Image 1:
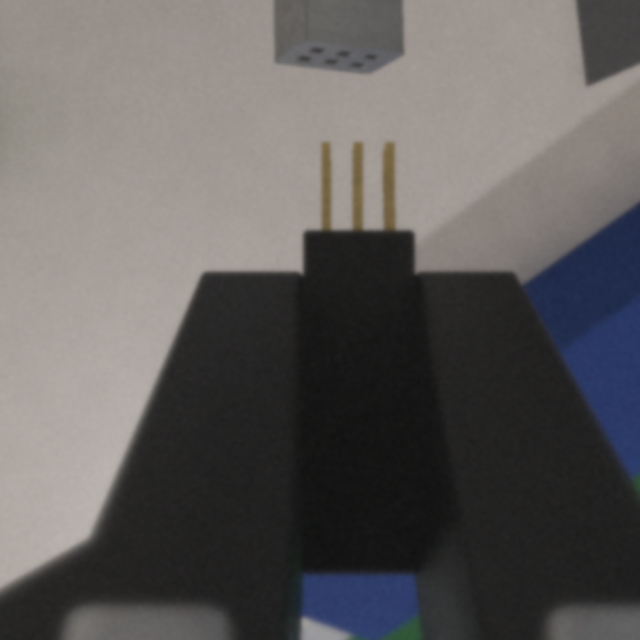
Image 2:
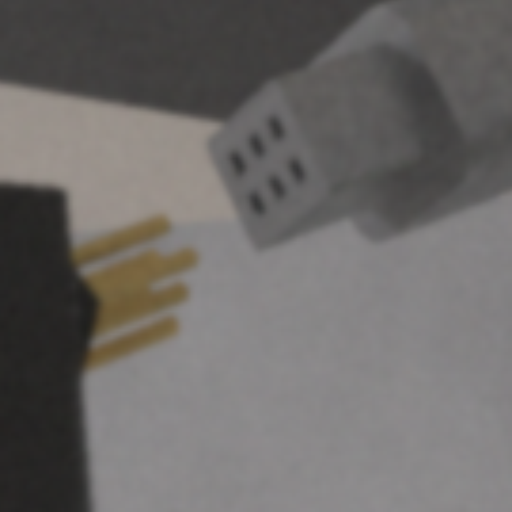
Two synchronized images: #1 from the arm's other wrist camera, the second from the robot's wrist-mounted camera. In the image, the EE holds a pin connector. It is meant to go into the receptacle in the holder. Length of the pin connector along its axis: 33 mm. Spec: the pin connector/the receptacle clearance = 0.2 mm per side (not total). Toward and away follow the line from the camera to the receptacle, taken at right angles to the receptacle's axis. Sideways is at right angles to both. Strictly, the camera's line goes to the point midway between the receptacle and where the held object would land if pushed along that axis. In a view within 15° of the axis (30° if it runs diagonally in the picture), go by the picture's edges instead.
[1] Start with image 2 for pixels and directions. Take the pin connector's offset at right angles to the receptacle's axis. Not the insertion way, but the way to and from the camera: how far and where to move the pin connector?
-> 0.9 mm farther from the camera

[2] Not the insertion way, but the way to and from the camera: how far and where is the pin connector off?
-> 0.9 mm too close to the camera

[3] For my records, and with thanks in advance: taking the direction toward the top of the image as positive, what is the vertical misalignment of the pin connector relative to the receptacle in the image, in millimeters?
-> -3.5 mm

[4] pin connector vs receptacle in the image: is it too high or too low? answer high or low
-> low

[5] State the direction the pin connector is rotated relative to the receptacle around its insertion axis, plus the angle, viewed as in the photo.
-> counterclockwise, 25.1°

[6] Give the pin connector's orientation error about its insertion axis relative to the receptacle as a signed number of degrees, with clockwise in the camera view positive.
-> -25.1°

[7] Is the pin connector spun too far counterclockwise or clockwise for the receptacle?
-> Counterclockwise
